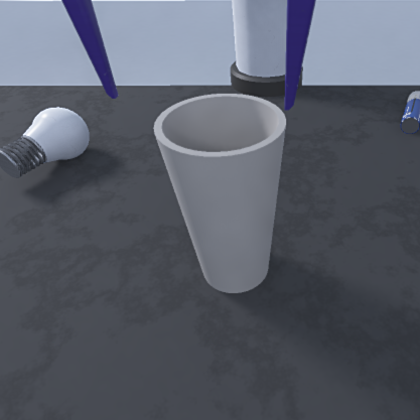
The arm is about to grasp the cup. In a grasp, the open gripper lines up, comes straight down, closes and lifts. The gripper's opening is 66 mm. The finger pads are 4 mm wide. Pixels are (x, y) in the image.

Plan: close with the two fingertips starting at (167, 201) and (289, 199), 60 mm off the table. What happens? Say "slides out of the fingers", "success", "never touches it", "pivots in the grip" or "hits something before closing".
success
